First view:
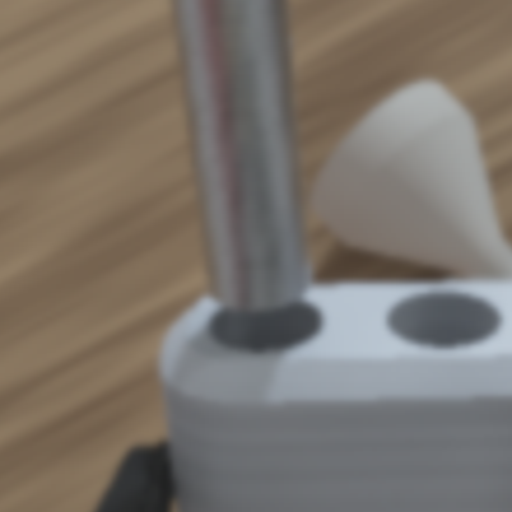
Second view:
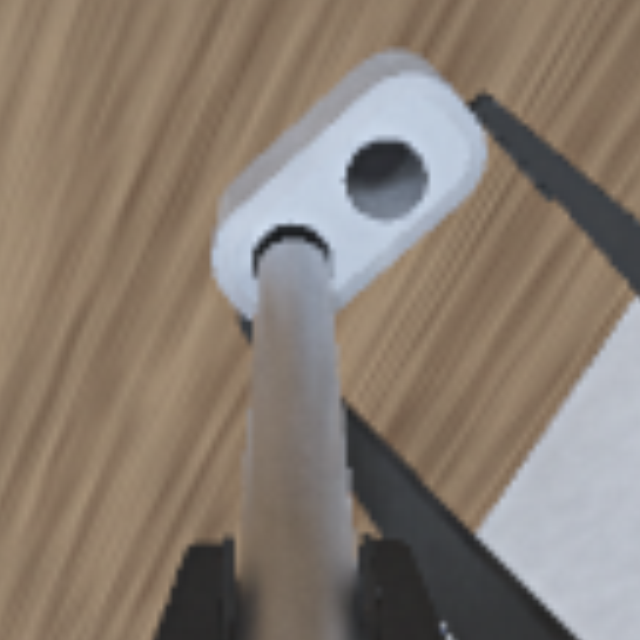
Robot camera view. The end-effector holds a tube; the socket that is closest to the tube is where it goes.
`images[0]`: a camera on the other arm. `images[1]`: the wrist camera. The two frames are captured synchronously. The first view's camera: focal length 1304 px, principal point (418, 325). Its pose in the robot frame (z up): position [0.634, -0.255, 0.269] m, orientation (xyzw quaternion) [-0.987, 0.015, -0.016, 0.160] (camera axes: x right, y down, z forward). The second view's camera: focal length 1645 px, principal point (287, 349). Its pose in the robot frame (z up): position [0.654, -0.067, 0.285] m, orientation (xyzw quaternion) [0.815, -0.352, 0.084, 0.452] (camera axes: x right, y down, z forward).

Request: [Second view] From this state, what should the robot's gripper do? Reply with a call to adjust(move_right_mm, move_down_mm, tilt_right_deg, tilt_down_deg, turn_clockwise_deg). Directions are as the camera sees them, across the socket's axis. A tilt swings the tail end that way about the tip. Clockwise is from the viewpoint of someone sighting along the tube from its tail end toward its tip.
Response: adjust(-0.1, -0.4, 0, -2, 0)
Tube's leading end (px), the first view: (260, 284)
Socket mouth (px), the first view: (266, 322)
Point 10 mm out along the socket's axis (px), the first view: (258, 213)
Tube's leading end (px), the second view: (292, 275)
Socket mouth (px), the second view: (292, 264)
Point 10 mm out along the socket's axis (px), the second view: (293, 284)
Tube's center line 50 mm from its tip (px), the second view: (295, 427)
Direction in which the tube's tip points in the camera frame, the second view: [0.00, -0.31, 0.95]
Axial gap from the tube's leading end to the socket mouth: 4 mm
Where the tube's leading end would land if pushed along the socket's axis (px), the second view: (292, 267)
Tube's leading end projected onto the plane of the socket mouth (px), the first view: (263, 324)
